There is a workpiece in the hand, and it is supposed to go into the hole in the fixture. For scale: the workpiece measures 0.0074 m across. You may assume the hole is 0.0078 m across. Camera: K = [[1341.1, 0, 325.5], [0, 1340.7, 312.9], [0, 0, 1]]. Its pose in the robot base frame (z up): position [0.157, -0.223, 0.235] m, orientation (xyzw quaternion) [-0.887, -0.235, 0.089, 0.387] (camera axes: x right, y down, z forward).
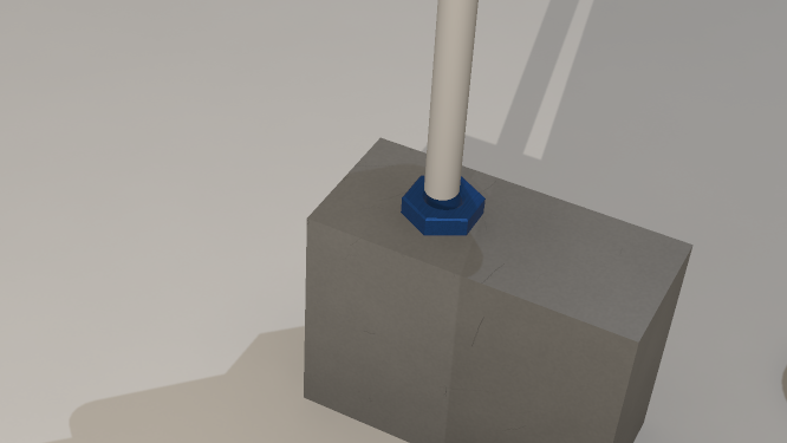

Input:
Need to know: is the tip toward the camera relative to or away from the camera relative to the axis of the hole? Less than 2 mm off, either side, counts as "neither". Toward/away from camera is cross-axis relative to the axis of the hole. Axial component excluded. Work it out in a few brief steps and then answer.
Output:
Tip at (441, 188), hole at (443, 196)
Gap along the axis ≈ 2.5 mm
Pushed straight in, it lands at (440, 197)
Its miss has a component of 1.3 px toward the camera
Scale that way ≈ 2.93 px/mm
Offset = 1.3 / 2.93 = 0.4 mm
So: neither
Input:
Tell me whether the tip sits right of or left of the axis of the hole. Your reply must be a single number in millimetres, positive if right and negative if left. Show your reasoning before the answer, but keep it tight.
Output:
Tip at (441, 188), hole at (443, 196)
Gap along the axis ≈ 2.5 mm
Pushed straight in, it lands at (440, 197)
Its miss has a component of 3.0 px left
Scale that way ≈ 4.76 px/mm
Offset = 3.0 / 4.76 = 0.6 mm
So: -0.6
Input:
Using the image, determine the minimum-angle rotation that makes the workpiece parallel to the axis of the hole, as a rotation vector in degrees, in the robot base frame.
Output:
[-5, -1, 0]
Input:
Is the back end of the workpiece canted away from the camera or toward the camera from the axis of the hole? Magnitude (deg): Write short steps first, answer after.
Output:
If it were straight, the workpiece would be seen about 52° from end-on
It's seen about 47° from end-on
Its back end leans 52 - 47 = 5° toward the camera, so its tip points away from the camera
So: 5° toward
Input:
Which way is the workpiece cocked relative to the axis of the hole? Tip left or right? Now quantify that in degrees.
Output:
1° right
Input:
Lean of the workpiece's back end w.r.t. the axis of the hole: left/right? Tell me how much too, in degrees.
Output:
1° left
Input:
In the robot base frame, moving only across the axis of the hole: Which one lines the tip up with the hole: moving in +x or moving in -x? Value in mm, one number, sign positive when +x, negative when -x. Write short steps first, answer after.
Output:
Move right ≈ 0.6 mm, along [0.93, 0.37, 0.00]
Move away from the camera ≈ 0.4 mm, along [-0.37, 0.93, 0.00]
x: 0.6 × 0.93 + 0.4 × -0.37 = 0.4 mm
So: 0.4
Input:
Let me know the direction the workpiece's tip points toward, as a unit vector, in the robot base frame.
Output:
[-0.02, 0.09, -1.00]
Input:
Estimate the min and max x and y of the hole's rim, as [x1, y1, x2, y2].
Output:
[425, 185, 462, 208]
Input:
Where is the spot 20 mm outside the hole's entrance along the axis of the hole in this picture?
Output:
(452, 117)
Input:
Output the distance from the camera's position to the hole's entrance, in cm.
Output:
28.5 cm
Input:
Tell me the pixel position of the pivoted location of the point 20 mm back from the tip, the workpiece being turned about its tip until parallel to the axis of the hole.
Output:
(450, 108)
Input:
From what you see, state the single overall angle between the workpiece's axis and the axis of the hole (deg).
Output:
5
